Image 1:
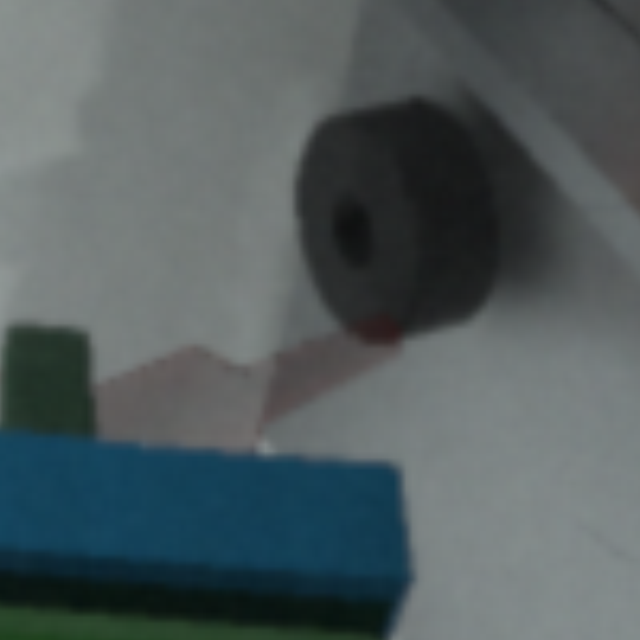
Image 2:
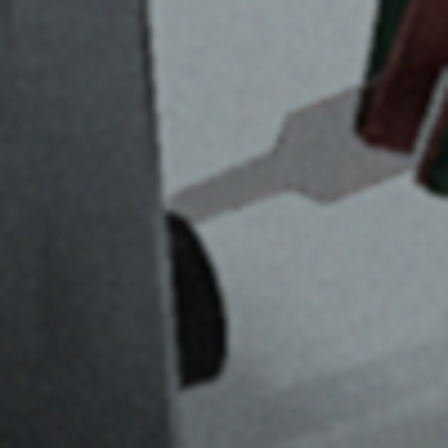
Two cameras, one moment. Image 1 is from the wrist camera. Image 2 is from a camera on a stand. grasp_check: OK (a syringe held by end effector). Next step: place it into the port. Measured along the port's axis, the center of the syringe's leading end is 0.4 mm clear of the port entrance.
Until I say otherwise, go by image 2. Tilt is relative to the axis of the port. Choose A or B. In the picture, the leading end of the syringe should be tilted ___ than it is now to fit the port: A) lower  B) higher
B

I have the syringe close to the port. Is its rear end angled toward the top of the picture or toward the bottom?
Top

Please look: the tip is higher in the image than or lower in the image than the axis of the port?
higher

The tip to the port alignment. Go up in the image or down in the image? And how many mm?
down, 8.7 mm
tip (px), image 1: (389, 335)
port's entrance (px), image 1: (352, 231)
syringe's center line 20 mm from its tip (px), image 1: (165, 433)
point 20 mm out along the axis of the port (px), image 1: (120, 285)
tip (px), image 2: (176, 212)
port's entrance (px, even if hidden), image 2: (193, 296)
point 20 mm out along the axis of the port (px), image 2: (370, 251)
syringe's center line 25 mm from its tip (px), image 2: (385, 127)
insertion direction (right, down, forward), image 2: [-0.94, 0.22, -0.25]
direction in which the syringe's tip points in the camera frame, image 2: [-0.89, 0.35, -0.28]
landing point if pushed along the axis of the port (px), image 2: (172, 213)
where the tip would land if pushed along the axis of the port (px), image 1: (393, 334)
